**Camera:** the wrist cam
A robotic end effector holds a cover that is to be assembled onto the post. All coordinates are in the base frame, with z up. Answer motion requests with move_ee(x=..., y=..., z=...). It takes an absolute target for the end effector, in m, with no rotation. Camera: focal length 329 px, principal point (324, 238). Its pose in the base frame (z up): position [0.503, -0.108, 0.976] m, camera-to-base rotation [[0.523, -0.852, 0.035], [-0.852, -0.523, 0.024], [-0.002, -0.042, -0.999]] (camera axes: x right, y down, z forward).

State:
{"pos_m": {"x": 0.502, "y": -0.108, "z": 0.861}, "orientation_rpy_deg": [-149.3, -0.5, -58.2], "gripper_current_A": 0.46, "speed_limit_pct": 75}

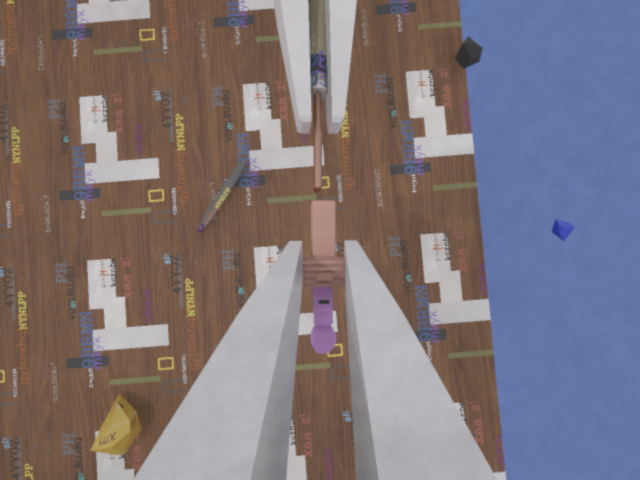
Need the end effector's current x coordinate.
0.502

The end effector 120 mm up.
move_ee(x=0.502, y=-0.108, z=0.981)
